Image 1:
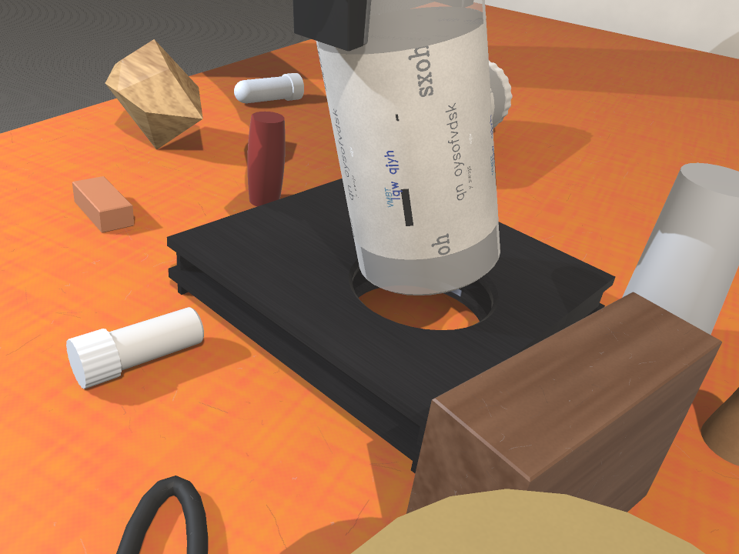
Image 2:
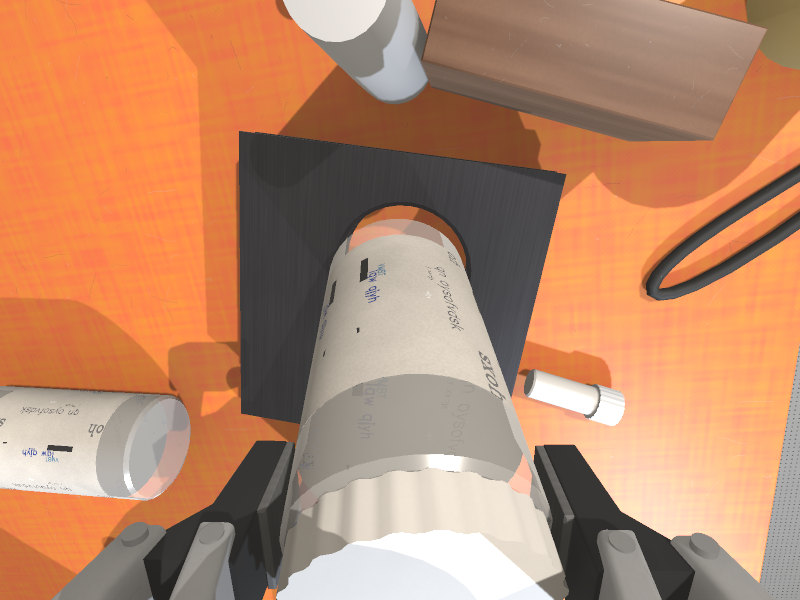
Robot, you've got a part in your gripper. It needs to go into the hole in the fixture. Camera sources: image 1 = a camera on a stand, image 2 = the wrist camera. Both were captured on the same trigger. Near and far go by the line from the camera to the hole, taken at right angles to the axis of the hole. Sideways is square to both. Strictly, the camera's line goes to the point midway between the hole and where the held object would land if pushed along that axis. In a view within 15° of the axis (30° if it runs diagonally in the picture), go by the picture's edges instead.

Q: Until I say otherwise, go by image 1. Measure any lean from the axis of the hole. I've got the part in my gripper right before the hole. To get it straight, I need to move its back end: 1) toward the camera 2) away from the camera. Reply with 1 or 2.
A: 2

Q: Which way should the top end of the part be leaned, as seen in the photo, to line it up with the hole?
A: Right

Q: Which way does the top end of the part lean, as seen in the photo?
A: Left
